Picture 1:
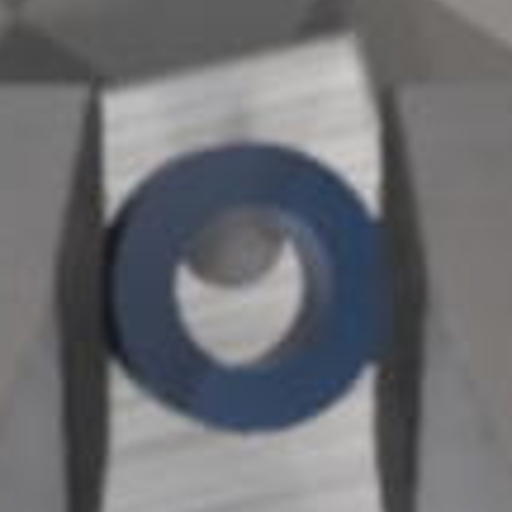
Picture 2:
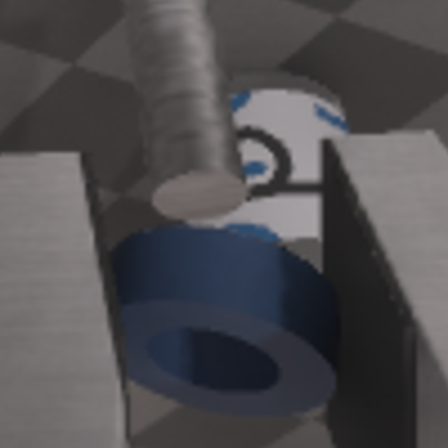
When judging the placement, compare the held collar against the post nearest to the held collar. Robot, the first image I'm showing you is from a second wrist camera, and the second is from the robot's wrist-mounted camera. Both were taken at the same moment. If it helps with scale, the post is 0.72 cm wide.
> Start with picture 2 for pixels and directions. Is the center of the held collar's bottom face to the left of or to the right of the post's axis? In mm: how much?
0.5 mm right
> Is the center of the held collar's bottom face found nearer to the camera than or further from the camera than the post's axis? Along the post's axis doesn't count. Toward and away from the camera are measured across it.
Nearer
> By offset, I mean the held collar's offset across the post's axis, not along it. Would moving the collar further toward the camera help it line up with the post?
No
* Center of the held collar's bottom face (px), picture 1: (228, 283)
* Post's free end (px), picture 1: (230, 232)
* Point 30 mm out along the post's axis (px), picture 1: (228, 242)
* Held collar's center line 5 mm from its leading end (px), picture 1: (252, 285)
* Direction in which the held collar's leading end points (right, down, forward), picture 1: [-0.28, 0.14, 0.95]
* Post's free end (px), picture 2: (200, 196)
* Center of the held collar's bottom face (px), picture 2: (222, 284)
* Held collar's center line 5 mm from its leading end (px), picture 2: (213, 351)
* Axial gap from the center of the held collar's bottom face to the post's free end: 8.4 mm
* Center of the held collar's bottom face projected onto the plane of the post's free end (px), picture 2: (203, 177)
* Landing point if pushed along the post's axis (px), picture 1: (228, 277)
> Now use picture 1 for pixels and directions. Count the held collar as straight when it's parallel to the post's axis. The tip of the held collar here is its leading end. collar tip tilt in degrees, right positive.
-16
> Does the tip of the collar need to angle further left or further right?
Further right
